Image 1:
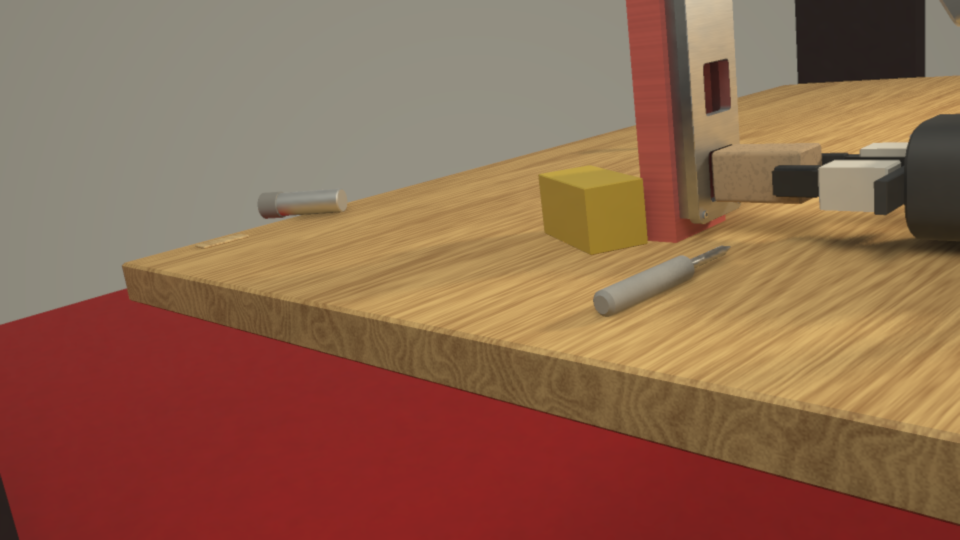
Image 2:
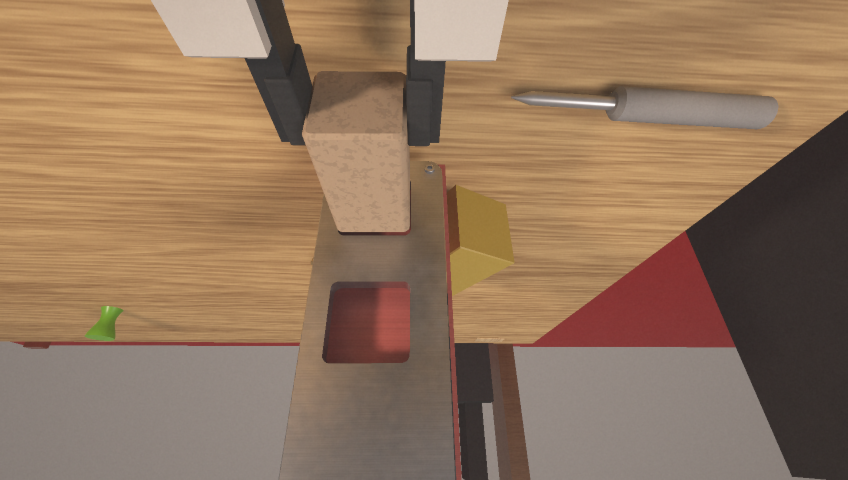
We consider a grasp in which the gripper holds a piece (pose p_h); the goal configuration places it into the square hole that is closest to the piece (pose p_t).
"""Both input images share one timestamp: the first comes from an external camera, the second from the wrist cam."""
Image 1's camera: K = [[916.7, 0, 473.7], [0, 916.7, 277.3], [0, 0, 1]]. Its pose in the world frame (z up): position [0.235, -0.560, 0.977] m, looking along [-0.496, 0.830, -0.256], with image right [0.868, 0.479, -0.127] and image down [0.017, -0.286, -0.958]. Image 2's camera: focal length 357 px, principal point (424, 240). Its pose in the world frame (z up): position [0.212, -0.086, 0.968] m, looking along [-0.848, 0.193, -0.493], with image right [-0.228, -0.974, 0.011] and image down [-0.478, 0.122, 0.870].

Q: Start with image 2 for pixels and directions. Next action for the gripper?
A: It's lined up and straight, so guide it straight in.

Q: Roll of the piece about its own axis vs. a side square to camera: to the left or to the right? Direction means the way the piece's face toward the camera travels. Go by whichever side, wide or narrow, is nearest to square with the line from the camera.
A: Left
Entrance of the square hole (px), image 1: (722, 172)
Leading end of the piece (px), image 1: (724, 172)
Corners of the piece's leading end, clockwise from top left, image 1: (711, 154), (734, 145), (736, 190), (714, 200)
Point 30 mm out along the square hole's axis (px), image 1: (772, 173)
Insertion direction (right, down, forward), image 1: [-0.72, -0.09, 0.69]
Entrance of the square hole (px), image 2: (376, 205)
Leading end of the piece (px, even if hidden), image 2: (375, 203)
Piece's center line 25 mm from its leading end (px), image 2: (368, 162)
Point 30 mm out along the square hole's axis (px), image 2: (367, 154)
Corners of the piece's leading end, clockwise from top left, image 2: (346, 178), (407, 178), (406, 230), (340, 230)
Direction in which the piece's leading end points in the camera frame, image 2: [-0.02, 0.49, 0.87]
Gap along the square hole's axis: 1.3 mm
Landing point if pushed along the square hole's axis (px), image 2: (375, 205)
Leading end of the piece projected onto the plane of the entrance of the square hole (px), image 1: (722, 172)
